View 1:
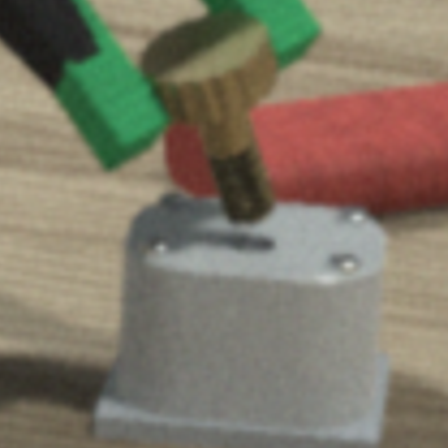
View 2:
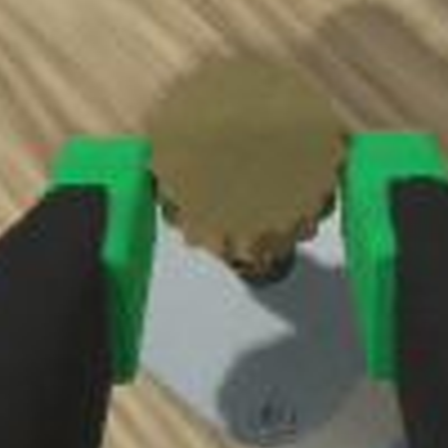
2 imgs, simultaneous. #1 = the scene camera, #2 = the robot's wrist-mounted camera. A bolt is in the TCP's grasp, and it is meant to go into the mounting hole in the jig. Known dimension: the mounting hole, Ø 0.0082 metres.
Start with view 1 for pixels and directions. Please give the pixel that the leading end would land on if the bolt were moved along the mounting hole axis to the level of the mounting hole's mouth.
[249, 243]
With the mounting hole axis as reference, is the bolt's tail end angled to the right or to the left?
Left
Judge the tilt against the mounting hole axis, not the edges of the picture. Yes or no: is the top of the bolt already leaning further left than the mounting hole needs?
yes
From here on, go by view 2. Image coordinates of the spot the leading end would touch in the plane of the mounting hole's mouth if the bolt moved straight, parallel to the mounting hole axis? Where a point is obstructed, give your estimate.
[263, 254]
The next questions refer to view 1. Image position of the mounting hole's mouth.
[248, 243]
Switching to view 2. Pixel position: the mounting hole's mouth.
[263, 254]
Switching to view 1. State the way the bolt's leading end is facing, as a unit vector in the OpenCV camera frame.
[0.24, 0.82, 0.52]
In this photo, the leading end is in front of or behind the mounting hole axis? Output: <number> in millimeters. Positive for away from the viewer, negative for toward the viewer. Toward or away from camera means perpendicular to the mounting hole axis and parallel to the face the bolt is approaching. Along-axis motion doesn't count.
-0.1
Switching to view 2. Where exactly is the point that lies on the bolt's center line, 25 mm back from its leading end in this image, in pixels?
[246, 159]
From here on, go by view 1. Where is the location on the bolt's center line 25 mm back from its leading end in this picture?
[209, 69]
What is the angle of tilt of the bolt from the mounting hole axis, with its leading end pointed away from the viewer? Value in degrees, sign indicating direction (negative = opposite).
14
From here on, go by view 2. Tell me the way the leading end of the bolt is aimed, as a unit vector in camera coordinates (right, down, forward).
[0.02, 0.41, 0.91]
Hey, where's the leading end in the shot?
[248, 242]
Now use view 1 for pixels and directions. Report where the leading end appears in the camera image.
[251, 212]
